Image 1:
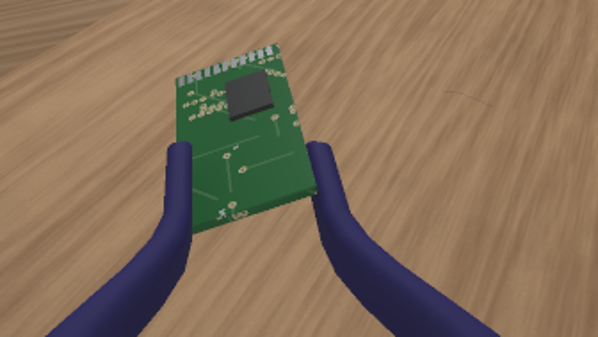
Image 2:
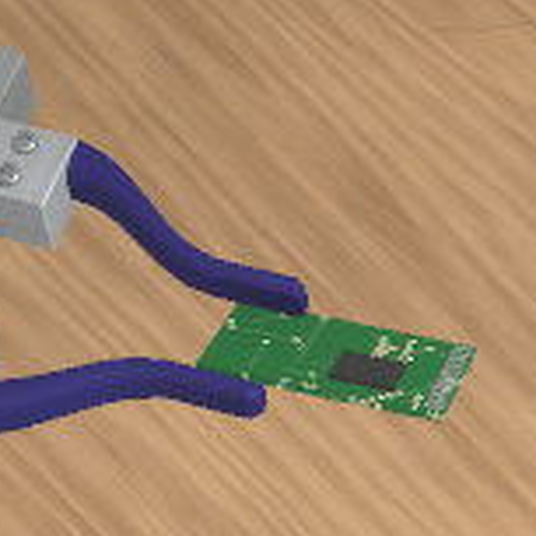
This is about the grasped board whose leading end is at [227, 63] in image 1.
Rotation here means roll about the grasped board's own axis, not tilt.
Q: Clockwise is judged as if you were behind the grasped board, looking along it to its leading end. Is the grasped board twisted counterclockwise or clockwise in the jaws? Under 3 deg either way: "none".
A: counterclockwise

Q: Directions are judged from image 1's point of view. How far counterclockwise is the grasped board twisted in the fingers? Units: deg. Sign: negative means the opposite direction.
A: 21

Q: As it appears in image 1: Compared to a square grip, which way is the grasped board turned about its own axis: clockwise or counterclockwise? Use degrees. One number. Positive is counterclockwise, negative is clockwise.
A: 21
